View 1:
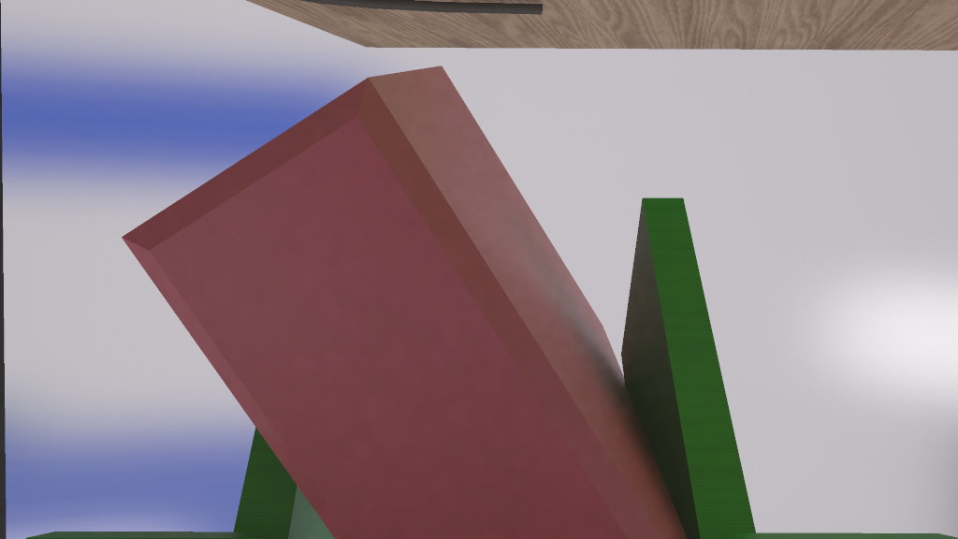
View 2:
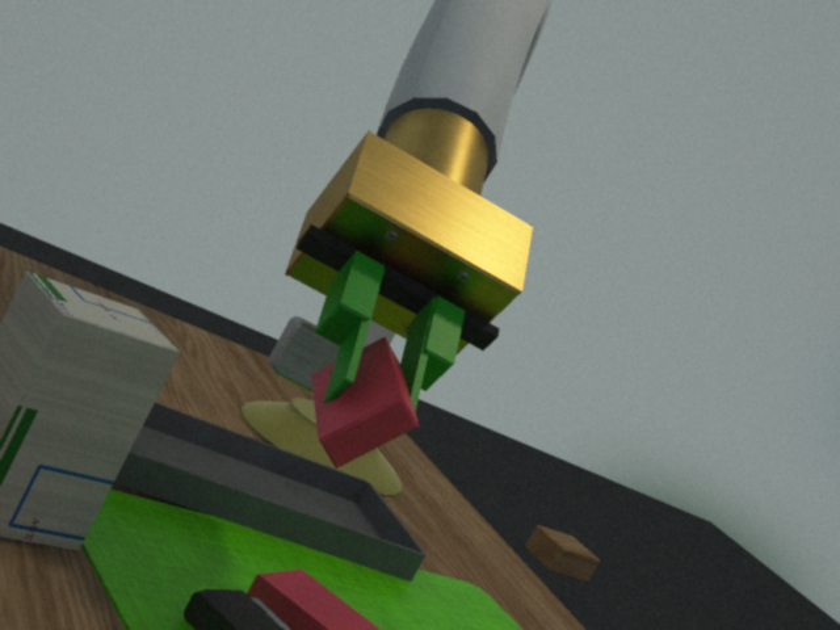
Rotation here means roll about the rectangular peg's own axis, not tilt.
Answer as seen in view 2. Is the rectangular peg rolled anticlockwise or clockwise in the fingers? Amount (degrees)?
clockwise, 32°
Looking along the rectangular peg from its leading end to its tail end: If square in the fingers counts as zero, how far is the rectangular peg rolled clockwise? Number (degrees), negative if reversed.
32
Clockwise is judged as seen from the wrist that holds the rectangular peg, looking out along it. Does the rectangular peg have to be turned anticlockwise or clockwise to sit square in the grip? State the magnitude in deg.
clockwise, 32°
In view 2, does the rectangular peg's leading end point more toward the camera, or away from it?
toward
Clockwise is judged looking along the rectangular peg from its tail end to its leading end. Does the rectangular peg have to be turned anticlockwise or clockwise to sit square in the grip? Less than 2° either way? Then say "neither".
clockwise
